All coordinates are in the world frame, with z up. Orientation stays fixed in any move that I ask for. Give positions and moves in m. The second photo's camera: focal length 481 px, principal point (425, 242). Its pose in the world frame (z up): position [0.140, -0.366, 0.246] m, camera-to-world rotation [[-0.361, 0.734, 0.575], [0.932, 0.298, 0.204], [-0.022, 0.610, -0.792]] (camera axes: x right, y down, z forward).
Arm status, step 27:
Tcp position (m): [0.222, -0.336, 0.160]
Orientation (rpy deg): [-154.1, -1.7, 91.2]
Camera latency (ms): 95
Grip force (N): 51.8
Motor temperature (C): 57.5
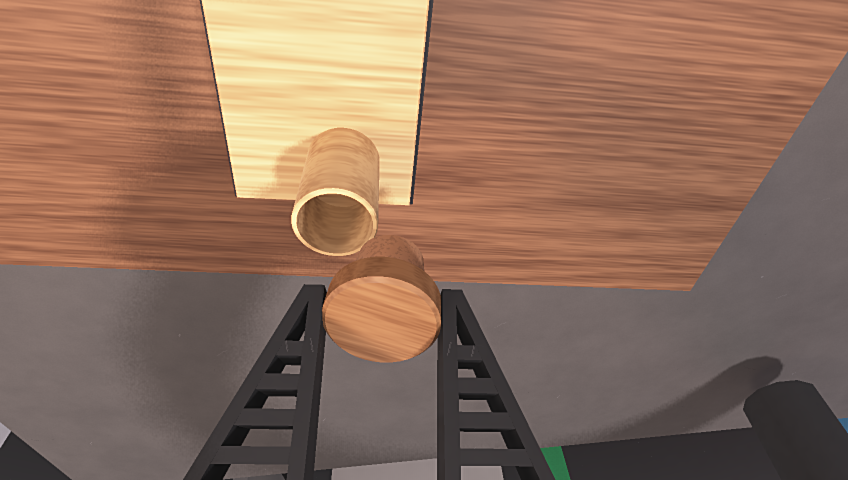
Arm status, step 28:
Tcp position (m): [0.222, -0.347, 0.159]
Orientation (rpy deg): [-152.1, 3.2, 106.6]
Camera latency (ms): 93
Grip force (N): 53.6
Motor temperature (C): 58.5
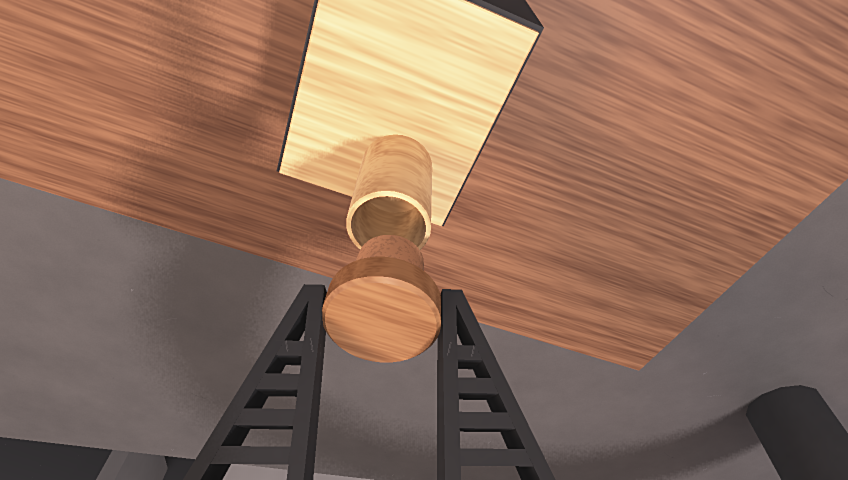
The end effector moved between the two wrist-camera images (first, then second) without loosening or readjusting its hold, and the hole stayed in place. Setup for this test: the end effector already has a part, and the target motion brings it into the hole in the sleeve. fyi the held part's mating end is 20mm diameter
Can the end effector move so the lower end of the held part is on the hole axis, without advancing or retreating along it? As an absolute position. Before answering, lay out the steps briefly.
Now at [0.222, -0.347, 0.159]
Move by [-0.005, -0.003, 0.000]
x: 0.222 - 0.005 = 0.217
y: -0.347 - 0.003 = -0.350
z: 0.159 + 0.000 = 0.159
Final answer: [0.217, -0.350, 0.159]

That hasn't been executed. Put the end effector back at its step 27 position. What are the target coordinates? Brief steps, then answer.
Now at [0.222, -0.347, 0.159]
Move by [0.000, 0.011, 0.001]
x: 0.222 + 0.000 = 0.222
y: -0.347 + 0.011 = -0.336
z: 0.159 + 0.001 = 0.160
Final answer: [0.222, -0.336, 0.160]
